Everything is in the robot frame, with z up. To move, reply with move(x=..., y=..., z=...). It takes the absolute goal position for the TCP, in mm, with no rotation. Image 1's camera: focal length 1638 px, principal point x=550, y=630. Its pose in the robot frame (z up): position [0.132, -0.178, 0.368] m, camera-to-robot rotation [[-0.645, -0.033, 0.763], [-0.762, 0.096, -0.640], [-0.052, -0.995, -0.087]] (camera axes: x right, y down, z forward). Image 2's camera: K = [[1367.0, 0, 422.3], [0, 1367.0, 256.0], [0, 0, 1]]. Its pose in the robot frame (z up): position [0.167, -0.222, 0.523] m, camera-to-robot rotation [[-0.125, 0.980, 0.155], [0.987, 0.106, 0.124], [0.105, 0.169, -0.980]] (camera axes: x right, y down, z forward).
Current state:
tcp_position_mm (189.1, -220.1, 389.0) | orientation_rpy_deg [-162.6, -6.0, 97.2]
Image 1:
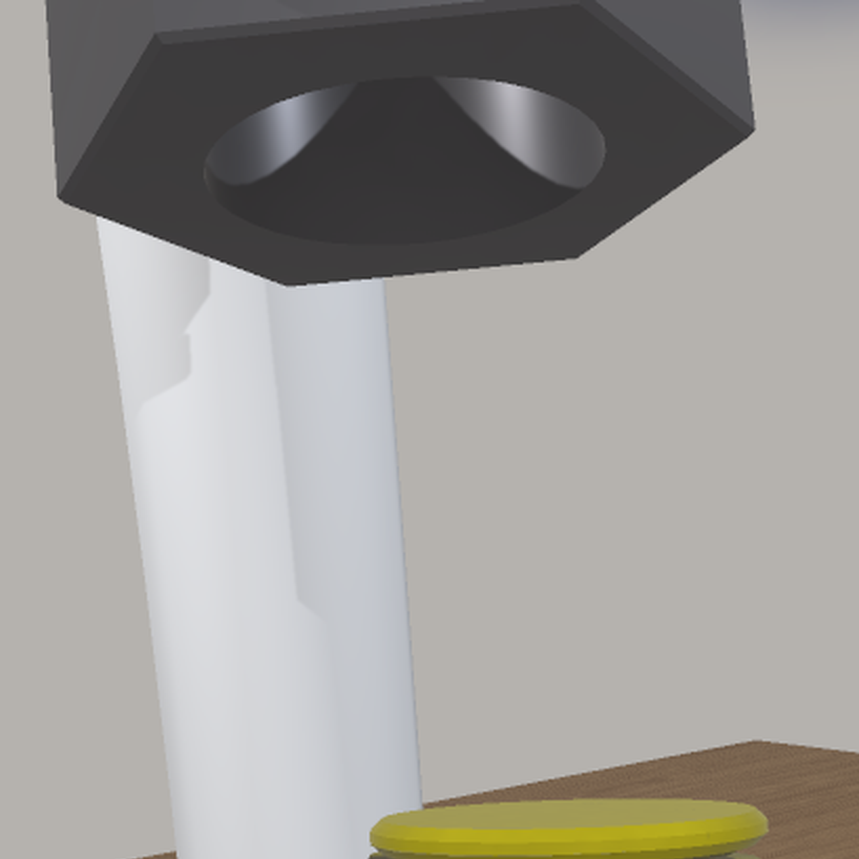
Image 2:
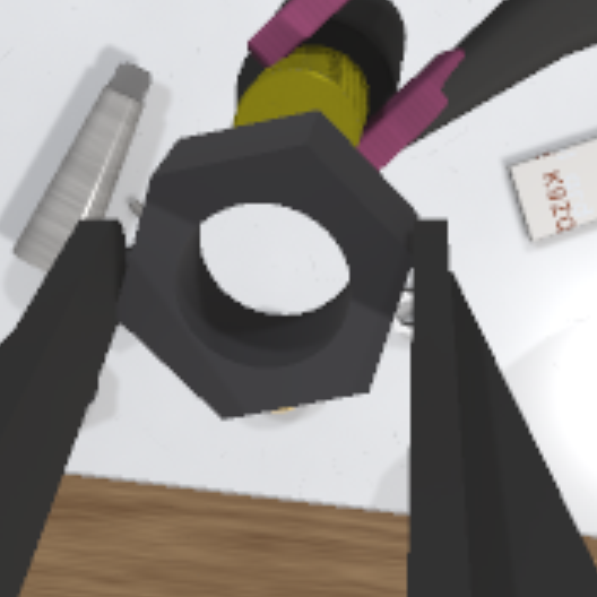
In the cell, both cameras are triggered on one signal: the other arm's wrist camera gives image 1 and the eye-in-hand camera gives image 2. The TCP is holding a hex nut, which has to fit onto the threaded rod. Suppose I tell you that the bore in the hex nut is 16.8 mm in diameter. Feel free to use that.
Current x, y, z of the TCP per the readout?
(189.1, -220.1, 389.0)

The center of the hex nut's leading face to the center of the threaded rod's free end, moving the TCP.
move(x=179.7, y=-219.2, z=362.8)
